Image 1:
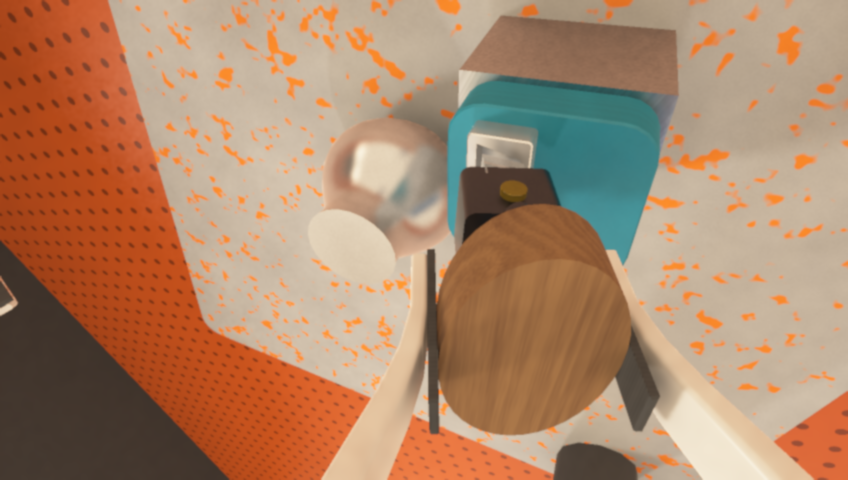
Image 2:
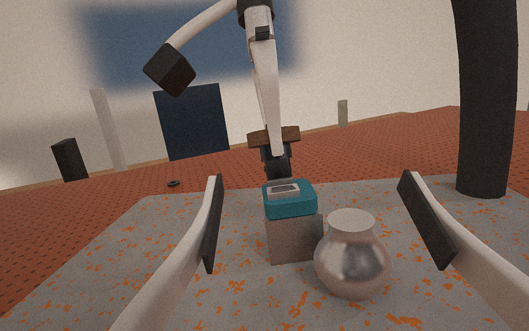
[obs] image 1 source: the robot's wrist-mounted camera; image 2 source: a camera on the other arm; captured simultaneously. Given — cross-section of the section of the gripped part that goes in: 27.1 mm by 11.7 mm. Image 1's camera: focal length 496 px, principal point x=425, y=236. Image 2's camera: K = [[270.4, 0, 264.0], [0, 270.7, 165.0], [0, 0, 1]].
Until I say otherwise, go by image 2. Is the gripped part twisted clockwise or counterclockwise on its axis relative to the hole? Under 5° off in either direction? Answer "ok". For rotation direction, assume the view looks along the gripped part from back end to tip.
ok
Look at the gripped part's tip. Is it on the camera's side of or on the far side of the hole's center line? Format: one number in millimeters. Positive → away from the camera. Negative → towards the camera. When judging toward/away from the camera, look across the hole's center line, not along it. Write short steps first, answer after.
Image 2: tip at x=280, y=184, hole at x=282, y=188
Image 1: tip at x=497, y=192, hole at x=495, y=188
Let g be the gap along the axis, d the offset away from image 2's camera, and s the offset to the right in image 2
s ≈ -1.7 mm
In image 2 it looks 4.1 mm out along the axis: 0.91 g + 0.41 d = 4.1
In image 1 it looks 0.9 mm across the axis (right is positive): 0.98 d + 0.19 s = 0.9
Solving: g = 3.9 mm, d = 1.2 mm
Answer: +1.2
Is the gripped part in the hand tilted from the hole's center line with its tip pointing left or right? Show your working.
Tip at x=280, y=184
20 mm back along its center line: x=277, y=166
If it were straight, that would be at x=278, y=167
The difference has a component of 0.7 px left
At about 0.93 px/mm, that's 0.7 / 0.93 = 0.8 mm
Its back end leans asin(0.8 / 20) = 2° that way, so its tip points right
Answer: Right
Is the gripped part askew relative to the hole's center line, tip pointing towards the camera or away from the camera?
Towards
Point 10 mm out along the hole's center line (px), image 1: x=486, y=207
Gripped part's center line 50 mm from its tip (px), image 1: x=523, y=327
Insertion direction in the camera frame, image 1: [0.34, -0.62, 0.70]
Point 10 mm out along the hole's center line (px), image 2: x=281, y=179
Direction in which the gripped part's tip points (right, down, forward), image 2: [0.14, 0.99, -0.03]
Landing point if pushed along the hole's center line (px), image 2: x=280, y=188
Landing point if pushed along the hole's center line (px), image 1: x=500, y=185
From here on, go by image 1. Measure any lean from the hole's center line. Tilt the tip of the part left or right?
Right
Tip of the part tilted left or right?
Left
